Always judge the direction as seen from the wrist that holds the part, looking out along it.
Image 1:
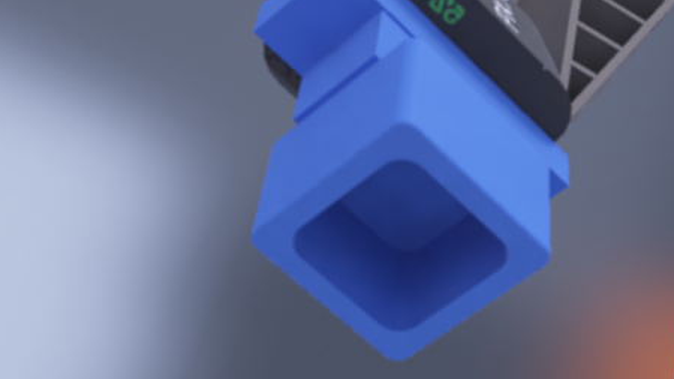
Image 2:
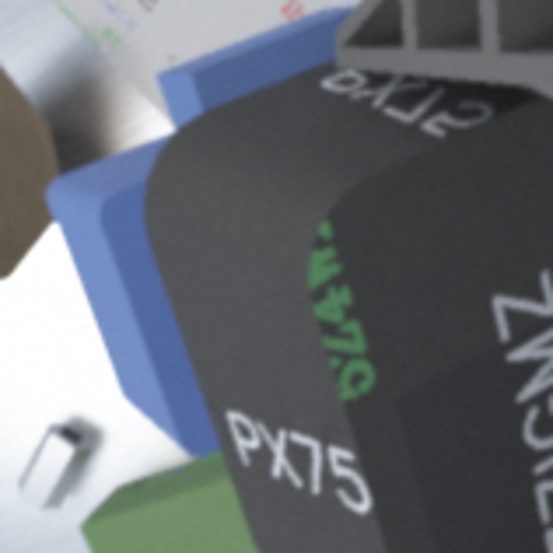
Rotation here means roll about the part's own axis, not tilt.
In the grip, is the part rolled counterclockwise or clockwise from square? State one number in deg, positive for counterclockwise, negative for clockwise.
16
